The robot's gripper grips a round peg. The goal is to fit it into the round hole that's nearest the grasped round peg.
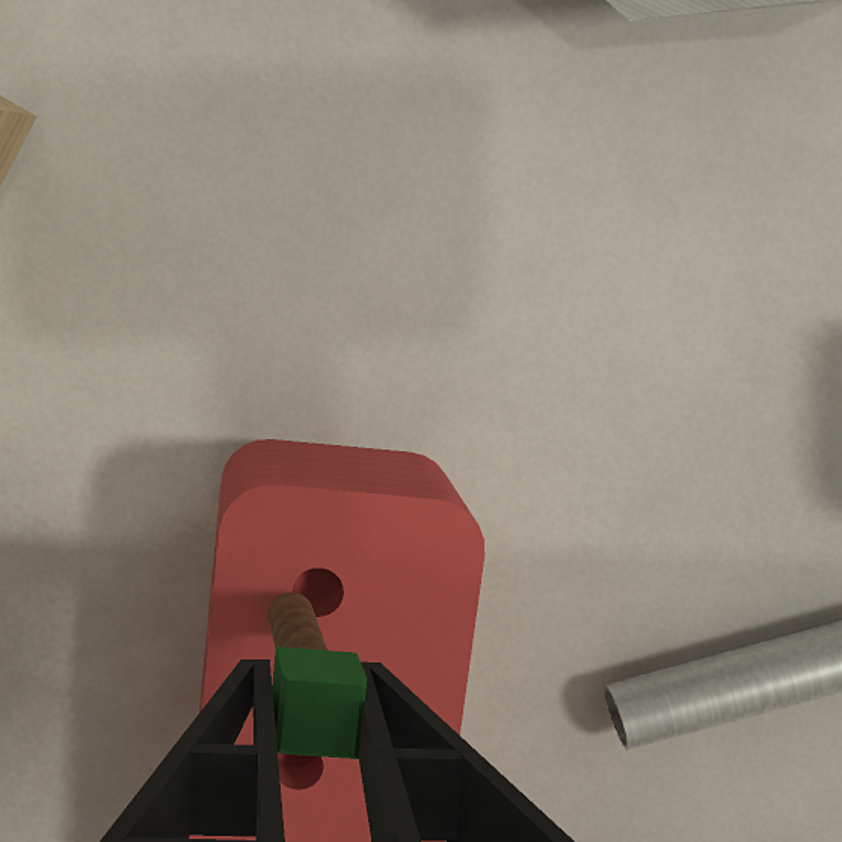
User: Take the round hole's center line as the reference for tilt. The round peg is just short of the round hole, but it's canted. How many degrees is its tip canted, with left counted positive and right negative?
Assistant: +3°

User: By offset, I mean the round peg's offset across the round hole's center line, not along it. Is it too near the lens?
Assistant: No

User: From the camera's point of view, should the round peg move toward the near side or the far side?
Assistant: Toward the near side.

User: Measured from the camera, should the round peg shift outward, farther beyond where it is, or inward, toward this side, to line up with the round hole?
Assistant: Inward

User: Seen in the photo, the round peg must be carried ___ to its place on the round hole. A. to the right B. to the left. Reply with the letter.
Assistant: A

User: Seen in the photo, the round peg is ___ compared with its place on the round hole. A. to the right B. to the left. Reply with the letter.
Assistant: B

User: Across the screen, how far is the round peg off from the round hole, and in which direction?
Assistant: 3 mm to the left
